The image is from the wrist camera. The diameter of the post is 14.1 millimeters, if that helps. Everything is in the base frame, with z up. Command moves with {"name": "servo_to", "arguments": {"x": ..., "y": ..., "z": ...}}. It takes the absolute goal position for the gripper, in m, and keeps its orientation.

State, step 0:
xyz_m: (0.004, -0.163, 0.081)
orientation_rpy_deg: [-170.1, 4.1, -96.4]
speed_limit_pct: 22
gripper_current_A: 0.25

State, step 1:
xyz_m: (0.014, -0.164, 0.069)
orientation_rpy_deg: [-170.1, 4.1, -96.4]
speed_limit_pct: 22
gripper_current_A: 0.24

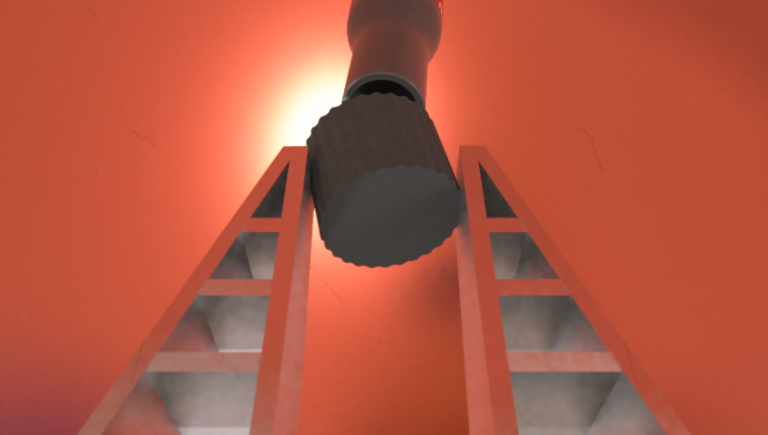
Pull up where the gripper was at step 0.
(0.004, -0.163, 0.081)
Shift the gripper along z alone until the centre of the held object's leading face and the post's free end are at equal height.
{"name": "servo_to", "arguments": {"x": 0.014, "y": -0.164, "z": 0.058}}
